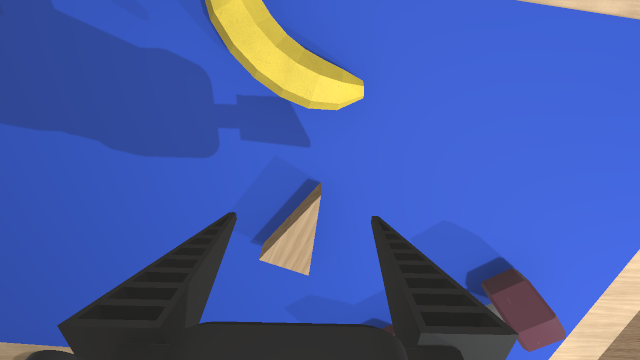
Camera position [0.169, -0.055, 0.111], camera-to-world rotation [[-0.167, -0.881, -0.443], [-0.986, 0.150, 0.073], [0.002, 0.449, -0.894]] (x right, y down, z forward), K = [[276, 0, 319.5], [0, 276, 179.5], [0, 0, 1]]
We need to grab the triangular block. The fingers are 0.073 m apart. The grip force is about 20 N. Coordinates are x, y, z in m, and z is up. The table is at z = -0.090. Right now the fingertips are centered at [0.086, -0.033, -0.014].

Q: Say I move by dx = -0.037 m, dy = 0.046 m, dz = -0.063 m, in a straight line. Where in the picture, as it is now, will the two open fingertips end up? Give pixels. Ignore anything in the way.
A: [217, 217] and [306, 219]

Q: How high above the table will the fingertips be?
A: 0.013 m

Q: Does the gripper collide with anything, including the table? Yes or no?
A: Yes

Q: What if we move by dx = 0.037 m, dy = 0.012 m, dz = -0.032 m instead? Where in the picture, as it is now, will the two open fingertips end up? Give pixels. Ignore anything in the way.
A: [212, 136] and [336, 140]

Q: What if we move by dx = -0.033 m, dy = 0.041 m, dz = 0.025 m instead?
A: [166, 306] and [306, 309]
